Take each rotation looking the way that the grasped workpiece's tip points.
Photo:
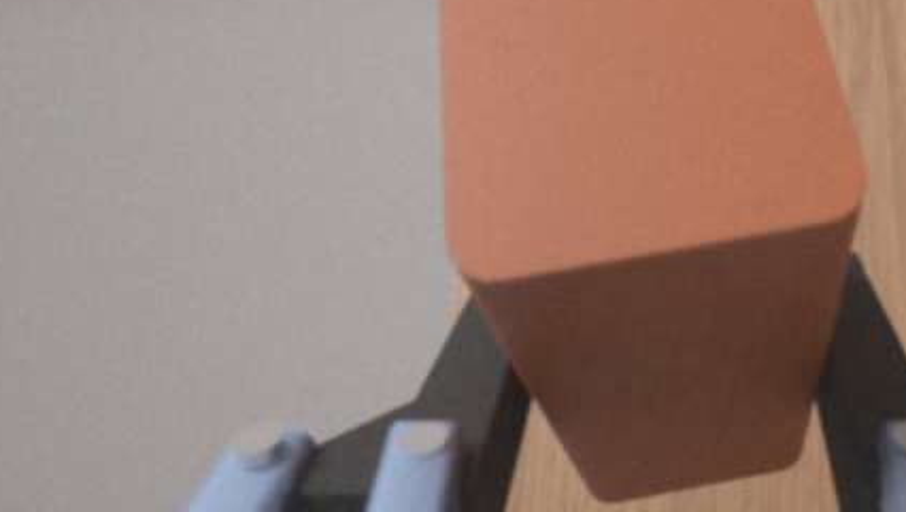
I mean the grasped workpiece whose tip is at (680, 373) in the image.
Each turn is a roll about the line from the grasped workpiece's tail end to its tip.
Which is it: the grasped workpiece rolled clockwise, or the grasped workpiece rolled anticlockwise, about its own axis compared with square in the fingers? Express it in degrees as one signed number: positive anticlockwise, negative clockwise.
10
